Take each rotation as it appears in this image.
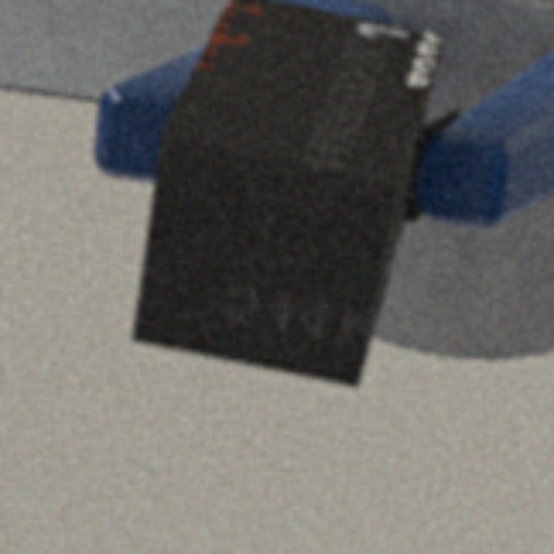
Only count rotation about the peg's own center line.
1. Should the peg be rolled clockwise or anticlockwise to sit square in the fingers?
Anticlockwise
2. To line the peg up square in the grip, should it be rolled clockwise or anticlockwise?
Anticlockwise
